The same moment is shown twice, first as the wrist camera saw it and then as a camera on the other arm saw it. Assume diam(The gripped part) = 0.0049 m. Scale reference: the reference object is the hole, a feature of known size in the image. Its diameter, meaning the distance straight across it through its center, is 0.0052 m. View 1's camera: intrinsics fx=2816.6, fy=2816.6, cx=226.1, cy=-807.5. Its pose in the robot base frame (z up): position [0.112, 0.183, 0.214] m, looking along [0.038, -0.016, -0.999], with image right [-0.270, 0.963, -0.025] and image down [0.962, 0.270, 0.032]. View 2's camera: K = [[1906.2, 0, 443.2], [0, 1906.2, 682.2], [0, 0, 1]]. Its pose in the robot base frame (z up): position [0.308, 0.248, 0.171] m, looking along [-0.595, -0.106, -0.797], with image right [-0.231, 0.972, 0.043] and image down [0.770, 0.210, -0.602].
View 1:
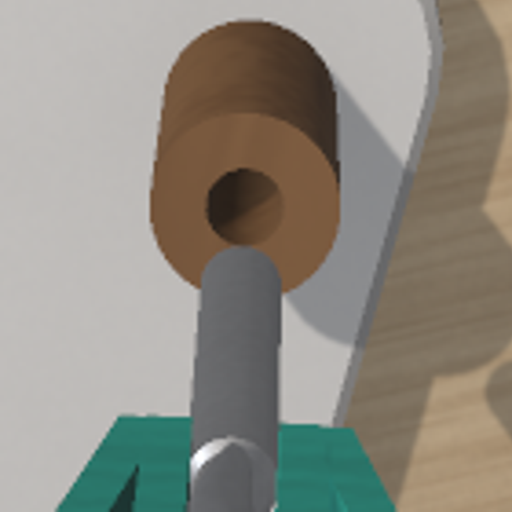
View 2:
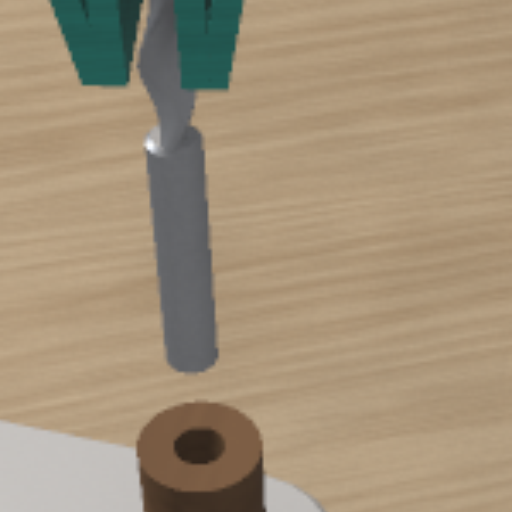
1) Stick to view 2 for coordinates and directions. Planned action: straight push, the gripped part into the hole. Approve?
Yes. It's lined up and straight, so push it straight in.

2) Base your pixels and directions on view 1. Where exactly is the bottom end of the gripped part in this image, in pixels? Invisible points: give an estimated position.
[241, 282]

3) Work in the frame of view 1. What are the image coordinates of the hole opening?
[245, 207]

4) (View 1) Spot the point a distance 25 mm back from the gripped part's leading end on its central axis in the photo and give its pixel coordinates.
[231, 483]

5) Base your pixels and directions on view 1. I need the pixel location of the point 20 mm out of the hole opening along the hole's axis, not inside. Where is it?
[238, 342]

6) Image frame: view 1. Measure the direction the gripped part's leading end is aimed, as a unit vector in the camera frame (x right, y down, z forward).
[0.03, -0.03, 1.00]

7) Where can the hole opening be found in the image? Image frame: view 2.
[199, 446]

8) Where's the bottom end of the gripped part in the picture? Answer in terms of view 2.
[192, 359]

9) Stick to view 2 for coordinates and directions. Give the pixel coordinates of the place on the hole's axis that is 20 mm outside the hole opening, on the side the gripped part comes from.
[186, 292]

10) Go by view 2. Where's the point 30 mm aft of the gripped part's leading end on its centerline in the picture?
[169, 91]

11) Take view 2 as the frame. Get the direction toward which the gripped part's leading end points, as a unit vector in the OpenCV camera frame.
[-0.04, 0.60, 0.80]

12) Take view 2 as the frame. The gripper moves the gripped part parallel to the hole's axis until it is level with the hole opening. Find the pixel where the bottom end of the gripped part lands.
[199, 445]

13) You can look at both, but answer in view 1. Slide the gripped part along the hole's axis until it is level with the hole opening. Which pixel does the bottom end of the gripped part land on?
[244, 207]
